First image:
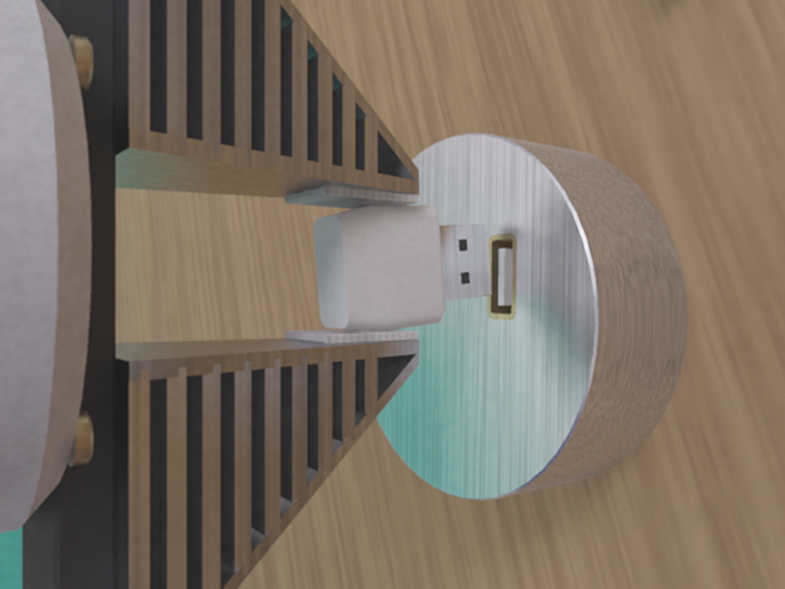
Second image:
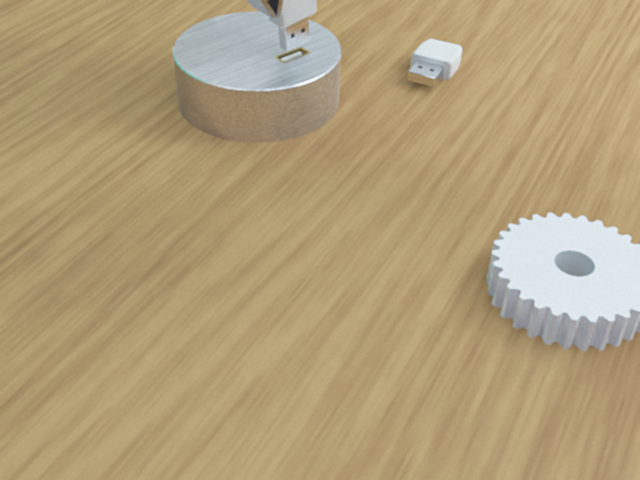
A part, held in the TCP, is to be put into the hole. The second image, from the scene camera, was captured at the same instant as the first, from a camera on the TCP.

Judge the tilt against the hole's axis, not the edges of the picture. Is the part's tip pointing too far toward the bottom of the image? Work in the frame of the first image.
No
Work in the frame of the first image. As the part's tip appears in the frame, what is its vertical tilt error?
Tip tilted up
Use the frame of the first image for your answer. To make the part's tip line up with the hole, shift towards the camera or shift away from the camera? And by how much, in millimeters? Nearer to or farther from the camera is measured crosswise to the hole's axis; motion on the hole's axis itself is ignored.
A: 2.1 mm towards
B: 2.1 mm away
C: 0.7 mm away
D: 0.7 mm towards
A
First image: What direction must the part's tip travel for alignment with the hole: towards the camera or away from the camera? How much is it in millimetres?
towards, 2.1 mm
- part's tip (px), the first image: [480, 260]
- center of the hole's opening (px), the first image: [501, 276]
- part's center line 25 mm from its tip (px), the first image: [355, 270]
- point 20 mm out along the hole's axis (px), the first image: [405, 273]
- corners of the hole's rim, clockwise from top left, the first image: [491, 240], [513, 238], [512, 314], [490, 313]
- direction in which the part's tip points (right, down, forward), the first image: [0.81, -0.09, 0.57]
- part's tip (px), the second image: [295, 44]
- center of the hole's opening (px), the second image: [292, 54]
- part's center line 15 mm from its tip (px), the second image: [292, 9]
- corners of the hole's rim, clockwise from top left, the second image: [276, 57], [300, 47], [309, 52], [284, 62]
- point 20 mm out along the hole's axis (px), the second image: [293, 6]
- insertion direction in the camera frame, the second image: [-0.02, 0.77, 0.64]
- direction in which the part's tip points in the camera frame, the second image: [0.05, 0.73, 0.68]
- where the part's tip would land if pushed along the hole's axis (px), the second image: [295, 50]
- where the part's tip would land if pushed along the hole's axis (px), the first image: [493, 260]
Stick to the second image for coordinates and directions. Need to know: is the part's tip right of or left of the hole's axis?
right
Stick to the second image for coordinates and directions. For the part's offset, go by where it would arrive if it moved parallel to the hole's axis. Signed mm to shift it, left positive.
0.8 mm
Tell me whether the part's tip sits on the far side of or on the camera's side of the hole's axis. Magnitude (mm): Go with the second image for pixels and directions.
far side, 3.3 mm
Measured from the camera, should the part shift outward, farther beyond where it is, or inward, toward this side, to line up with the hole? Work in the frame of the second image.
Inward
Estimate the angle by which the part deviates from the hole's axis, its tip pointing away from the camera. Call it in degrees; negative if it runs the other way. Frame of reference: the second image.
+4
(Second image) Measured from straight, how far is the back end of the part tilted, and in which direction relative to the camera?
4°, toward the camera
